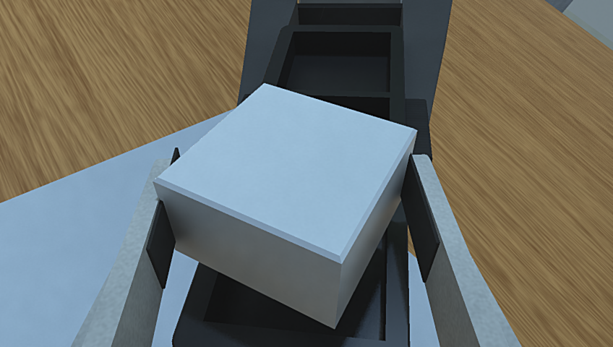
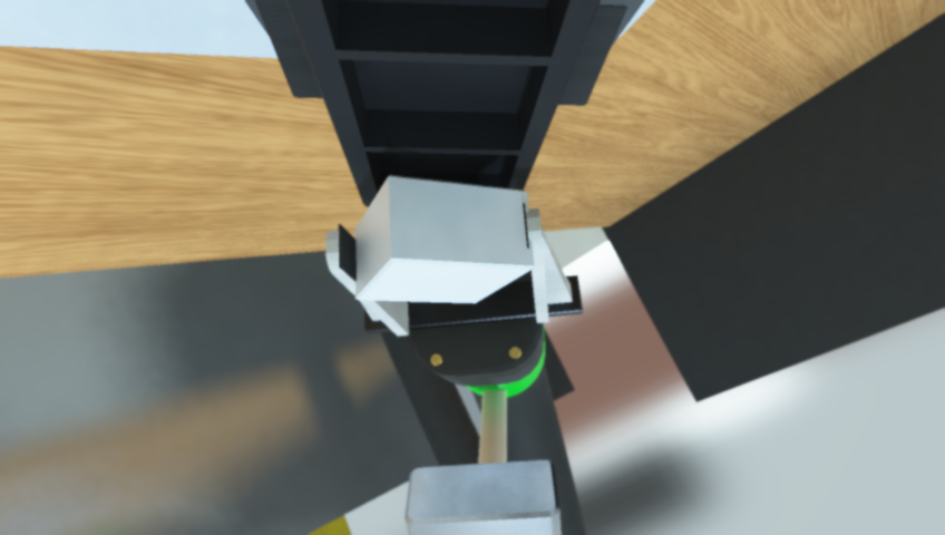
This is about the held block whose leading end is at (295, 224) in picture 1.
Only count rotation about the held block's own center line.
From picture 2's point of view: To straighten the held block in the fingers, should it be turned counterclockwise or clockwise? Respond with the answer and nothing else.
Counterclockwise
